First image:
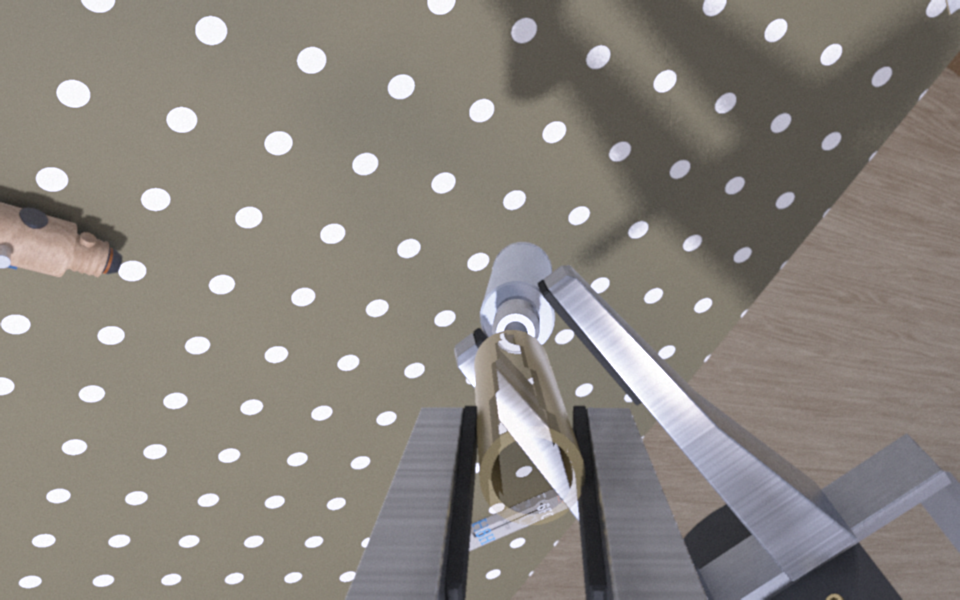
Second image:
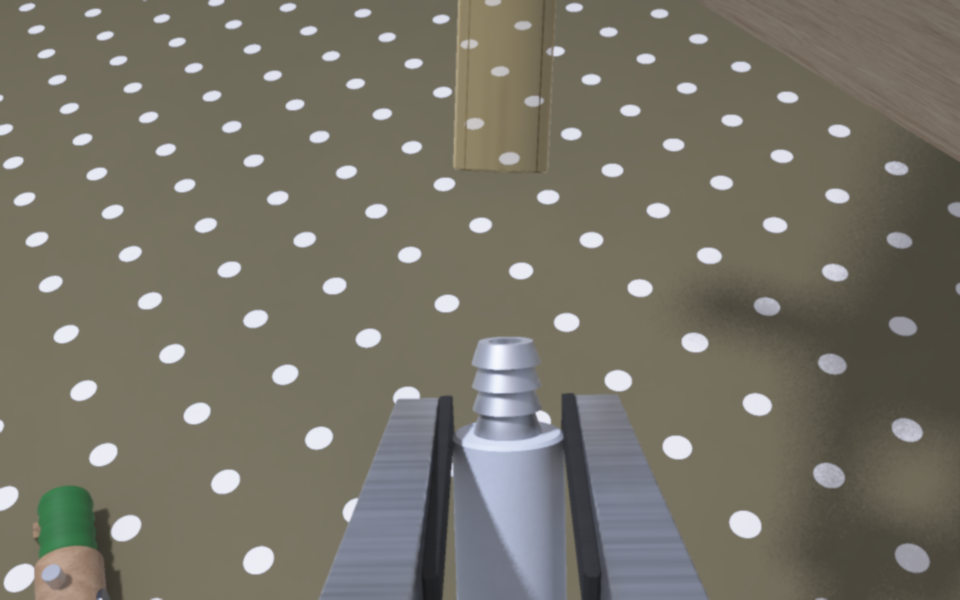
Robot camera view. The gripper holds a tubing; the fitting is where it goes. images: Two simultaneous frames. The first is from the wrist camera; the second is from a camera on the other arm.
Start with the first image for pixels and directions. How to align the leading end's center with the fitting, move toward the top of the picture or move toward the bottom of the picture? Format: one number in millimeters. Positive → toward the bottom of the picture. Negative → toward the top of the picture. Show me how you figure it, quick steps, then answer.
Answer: Leading end at (511, 365), fitting at (515, 332)
Gap along the axis ≈ 26.3 mm
Pushed straight on, it lands at (514, 333)
Its miss has a component of 0.3 px toward the bottom of the picture
Scale that way ≈ 4.38 px/mm
Offset = 0.3 / 4.38 = 0.1 mm
Answer: -0.1
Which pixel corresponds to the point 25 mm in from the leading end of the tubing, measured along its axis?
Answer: (519, 407)
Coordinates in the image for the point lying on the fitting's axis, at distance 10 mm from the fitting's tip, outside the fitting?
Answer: (514, 344)
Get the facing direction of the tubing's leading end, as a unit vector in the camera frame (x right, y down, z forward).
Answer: [-0.02, -0.21, 0.98]
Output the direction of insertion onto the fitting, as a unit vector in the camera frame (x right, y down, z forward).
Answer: [0.06, -0.20, 0.98]
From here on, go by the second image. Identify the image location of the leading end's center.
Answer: (500, 170)
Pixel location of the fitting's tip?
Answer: (505, 341)
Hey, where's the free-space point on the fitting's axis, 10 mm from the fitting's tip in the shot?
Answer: (504, 277)
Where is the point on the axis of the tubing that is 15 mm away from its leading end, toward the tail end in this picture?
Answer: (504, 69)
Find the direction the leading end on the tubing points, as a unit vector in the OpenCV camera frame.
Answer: [-0.03, 0.98, 0.17]
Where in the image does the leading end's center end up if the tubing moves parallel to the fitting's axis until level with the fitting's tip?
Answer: (504, 341)
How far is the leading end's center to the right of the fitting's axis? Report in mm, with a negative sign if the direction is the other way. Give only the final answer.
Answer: -0.2
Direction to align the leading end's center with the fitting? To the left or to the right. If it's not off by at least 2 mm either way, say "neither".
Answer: neither
